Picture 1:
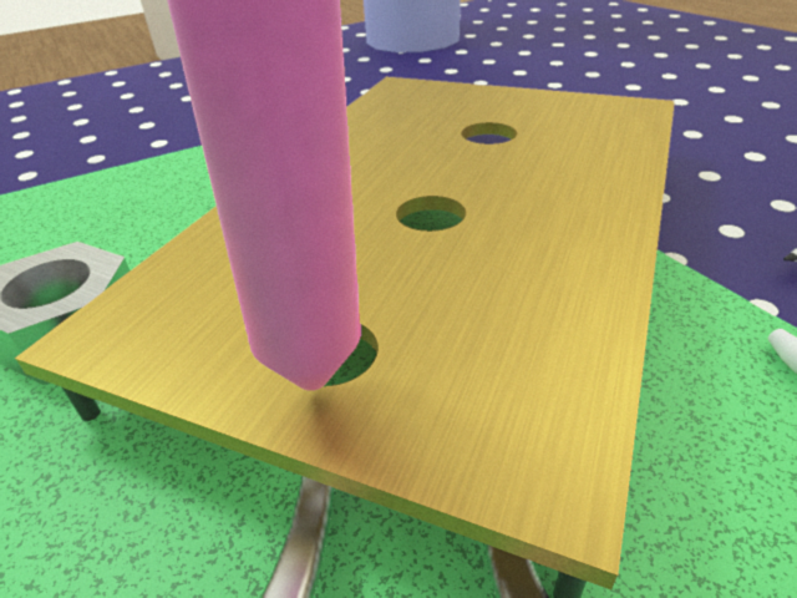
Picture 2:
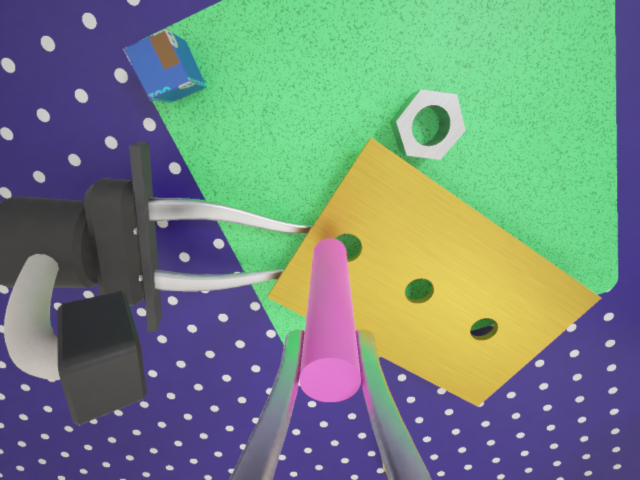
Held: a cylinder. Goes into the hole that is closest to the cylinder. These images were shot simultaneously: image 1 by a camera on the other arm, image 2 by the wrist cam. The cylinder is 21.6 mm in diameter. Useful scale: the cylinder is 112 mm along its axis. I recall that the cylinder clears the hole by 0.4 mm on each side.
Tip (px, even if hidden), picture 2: (329, 244)
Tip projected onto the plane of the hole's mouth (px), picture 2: (329, 242)

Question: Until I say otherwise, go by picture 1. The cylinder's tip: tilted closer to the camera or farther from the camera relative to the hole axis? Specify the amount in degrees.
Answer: Farther, 1°
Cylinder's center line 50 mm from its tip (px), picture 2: (329, 284)
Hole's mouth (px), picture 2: (346, 248)
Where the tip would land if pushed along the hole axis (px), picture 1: (315, 391)

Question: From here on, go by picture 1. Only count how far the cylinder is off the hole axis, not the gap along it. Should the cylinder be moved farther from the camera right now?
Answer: Yes

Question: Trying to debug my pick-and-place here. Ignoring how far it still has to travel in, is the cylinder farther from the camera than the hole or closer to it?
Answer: Closer
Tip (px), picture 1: (312, 379)
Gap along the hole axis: 4.0 mm
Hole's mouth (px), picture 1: (330, 350)
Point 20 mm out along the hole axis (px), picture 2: (348, 260)
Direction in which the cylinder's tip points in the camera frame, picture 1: [0.00, 0.78, 0.63]

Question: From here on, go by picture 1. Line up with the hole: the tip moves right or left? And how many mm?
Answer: Right, 5.1 mm

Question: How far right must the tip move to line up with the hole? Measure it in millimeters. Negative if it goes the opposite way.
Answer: 5.1
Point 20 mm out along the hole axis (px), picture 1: (318, 282)
